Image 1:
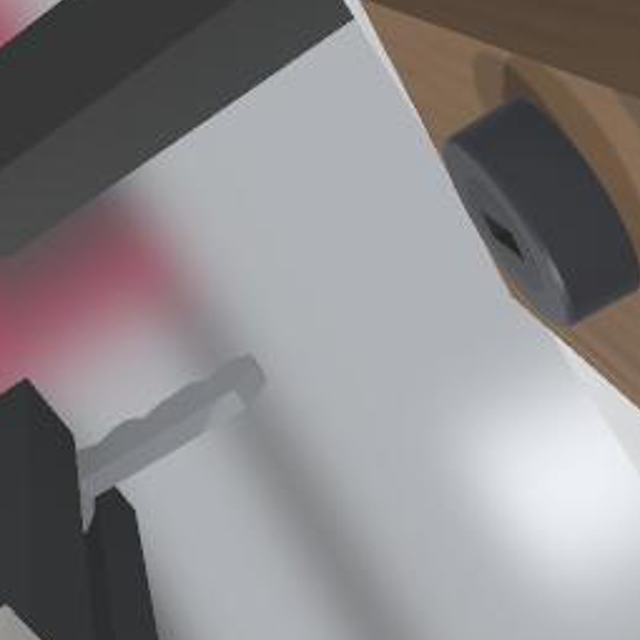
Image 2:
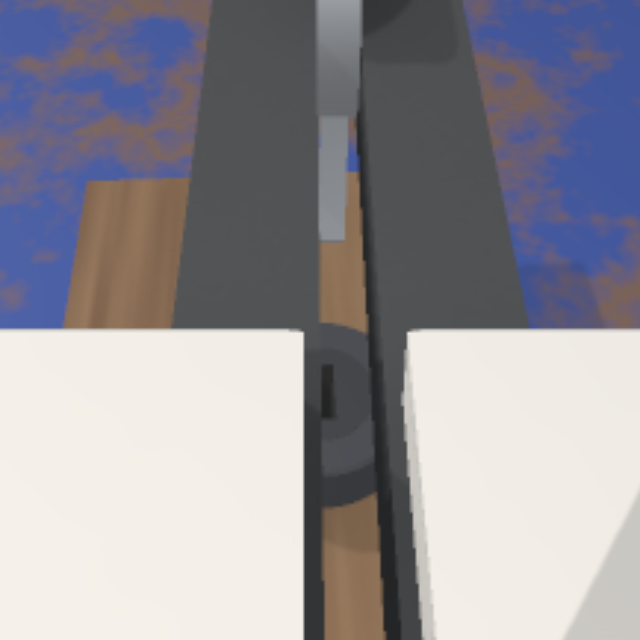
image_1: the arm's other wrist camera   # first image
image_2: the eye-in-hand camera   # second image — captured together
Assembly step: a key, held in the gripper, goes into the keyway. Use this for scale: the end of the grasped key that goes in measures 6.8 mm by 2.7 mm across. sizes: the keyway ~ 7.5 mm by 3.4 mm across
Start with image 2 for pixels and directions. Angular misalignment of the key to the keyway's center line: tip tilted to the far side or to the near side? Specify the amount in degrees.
far side, 1°

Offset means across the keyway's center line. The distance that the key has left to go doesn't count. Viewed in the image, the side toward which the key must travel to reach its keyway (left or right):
Left

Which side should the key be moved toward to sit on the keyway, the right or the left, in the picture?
left
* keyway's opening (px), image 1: [502, 234]
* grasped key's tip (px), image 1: [258, 367]
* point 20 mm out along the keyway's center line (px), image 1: [312, 346]
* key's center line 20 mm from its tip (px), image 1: [96, 464]
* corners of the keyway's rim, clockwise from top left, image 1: [479, 208], [512, 232], [526, 262], [493, 236]
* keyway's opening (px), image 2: [320, 392]
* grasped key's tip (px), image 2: [330, 236]
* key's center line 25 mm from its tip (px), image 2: [334, 50]
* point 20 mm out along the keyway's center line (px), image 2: [321, 273]
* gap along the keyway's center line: 25.5 mm
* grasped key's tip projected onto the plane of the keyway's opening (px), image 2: [328, 391]
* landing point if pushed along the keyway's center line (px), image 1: [498, 226]
